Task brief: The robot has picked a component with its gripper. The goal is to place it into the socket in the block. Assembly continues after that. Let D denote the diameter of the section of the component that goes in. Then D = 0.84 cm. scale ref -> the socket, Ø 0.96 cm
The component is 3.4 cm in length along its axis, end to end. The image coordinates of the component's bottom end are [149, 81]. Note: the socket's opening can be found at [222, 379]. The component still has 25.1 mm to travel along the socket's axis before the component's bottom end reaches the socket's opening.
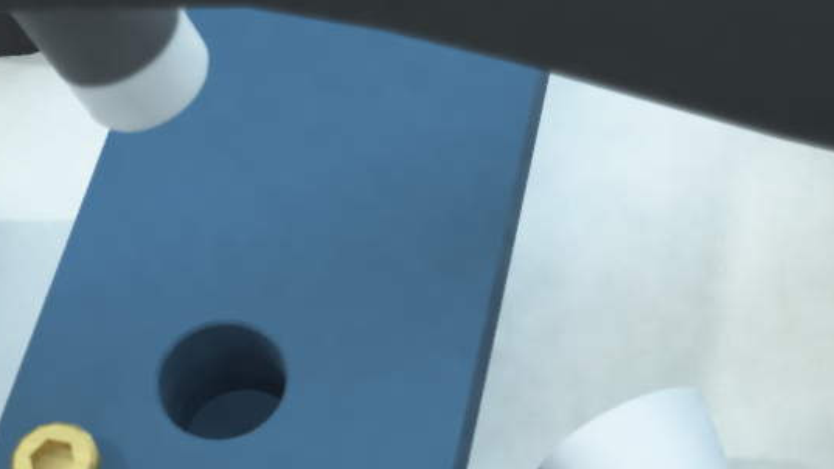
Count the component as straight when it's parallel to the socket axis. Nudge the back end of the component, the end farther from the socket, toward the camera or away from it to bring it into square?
Toward the camera
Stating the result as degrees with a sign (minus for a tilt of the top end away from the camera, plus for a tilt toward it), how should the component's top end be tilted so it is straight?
+11°
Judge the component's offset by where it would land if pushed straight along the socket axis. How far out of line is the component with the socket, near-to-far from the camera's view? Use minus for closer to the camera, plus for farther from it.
+9 mm
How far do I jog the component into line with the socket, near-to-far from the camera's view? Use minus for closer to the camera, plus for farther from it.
-9 mm
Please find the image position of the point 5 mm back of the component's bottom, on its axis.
[111, 27]
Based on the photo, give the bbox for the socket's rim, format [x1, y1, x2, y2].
[157, 322, 285, 438]
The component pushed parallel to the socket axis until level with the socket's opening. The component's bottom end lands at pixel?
[208, 277]
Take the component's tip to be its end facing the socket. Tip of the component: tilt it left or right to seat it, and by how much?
Left by 14°
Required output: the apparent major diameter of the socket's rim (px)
130 px
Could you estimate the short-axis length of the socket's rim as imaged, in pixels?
113 px
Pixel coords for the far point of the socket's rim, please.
[205, 325]
